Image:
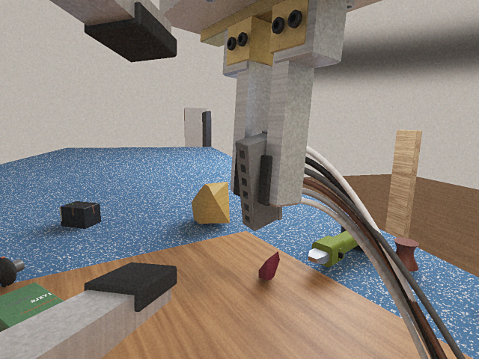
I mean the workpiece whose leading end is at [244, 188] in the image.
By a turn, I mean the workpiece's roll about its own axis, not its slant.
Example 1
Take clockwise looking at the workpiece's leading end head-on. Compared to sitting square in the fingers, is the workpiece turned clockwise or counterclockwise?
Clockwise
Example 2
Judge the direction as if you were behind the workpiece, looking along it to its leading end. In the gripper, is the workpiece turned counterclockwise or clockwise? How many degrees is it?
Counterclockwise, 8 degrees
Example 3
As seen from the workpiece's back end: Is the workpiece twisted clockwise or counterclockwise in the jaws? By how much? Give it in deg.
Counterclockwise, 8 degrees
